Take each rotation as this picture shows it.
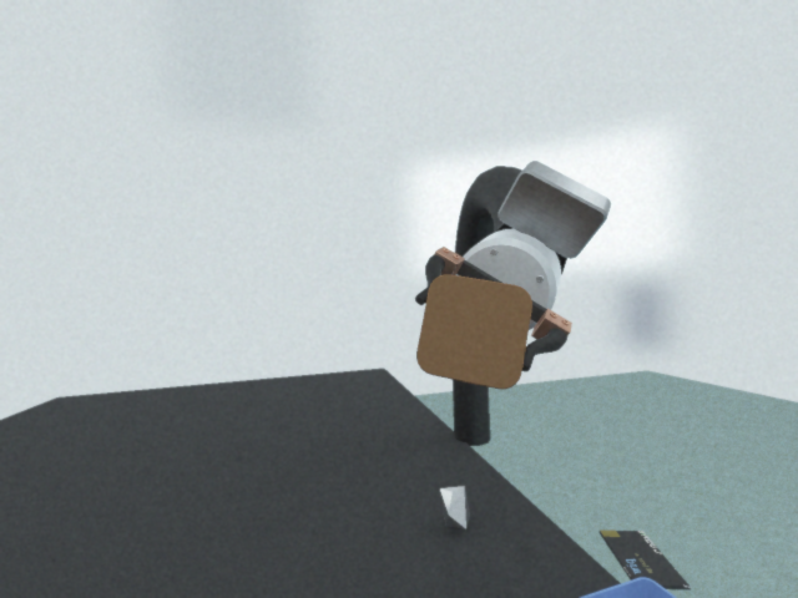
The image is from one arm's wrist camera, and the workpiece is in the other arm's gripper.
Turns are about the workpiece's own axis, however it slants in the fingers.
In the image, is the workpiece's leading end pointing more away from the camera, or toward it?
toward
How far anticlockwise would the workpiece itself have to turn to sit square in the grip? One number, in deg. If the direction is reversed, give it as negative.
-23
